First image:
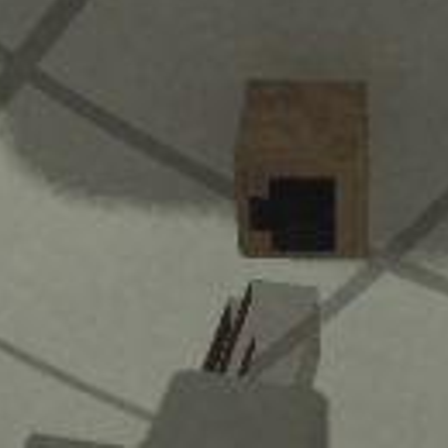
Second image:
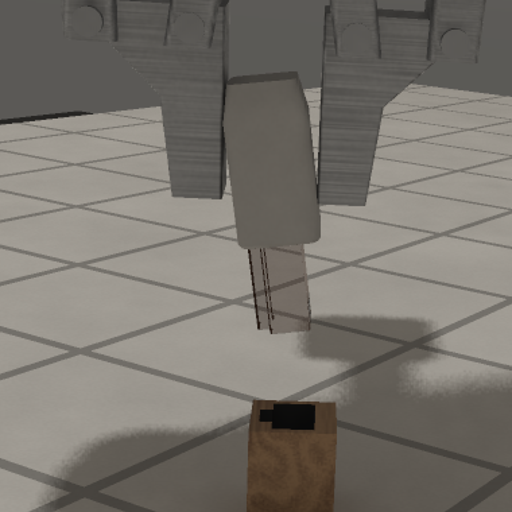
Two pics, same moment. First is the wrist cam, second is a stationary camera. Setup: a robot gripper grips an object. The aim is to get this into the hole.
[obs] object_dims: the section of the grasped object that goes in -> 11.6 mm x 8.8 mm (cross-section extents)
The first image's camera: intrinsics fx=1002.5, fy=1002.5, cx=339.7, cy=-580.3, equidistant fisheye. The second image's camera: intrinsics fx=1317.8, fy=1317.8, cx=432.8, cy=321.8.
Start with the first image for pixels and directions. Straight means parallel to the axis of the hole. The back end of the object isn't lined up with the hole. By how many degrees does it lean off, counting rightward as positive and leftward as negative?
-8°

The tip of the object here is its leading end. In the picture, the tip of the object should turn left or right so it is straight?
left

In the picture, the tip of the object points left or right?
right

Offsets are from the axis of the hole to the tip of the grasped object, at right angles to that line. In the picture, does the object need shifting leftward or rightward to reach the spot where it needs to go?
It needs shifting rightward.

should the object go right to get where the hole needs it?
yes

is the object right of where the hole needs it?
no
